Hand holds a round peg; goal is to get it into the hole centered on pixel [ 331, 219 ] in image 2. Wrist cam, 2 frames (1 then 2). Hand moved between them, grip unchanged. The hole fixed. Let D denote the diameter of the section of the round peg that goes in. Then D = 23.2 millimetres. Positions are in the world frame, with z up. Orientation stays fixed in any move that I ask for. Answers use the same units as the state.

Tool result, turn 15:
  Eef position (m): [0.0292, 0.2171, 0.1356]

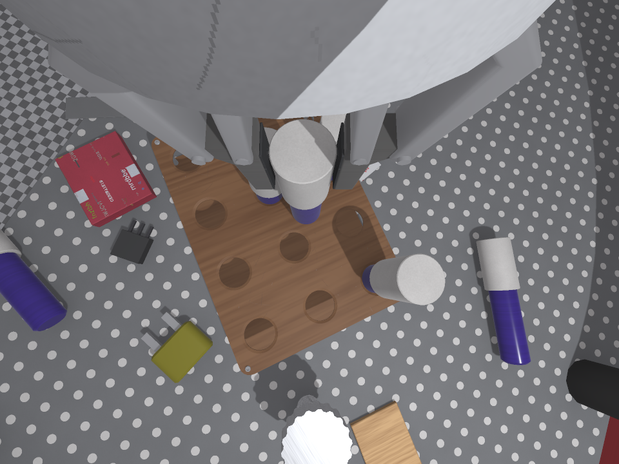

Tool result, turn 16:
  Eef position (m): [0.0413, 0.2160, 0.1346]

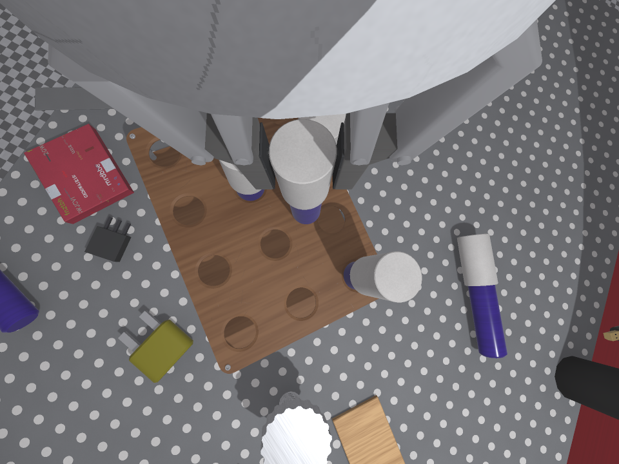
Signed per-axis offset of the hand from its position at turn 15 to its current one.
[0.0121, -0.0011, -0.0010]
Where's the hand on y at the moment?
0.2160
